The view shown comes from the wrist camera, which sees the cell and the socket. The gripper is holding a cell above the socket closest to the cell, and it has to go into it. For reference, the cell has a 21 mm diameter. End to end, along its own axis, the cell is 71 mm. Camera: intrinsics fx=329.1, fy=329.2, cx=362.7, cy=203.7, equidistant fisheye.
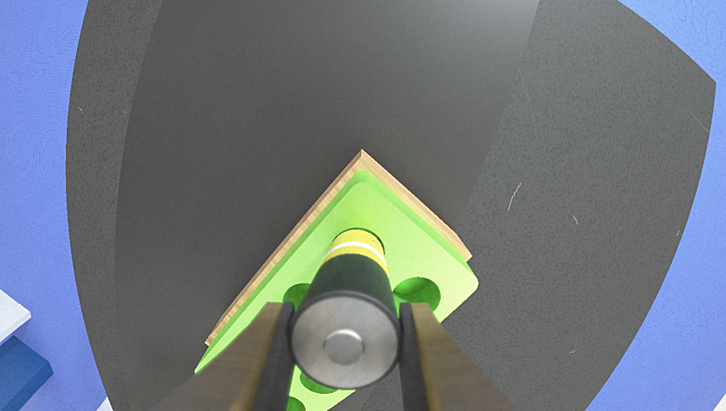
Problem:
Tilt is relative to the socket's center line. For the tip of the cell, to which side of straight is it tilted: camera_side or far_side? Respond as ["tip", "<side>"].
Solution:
["tip", "far_side"]
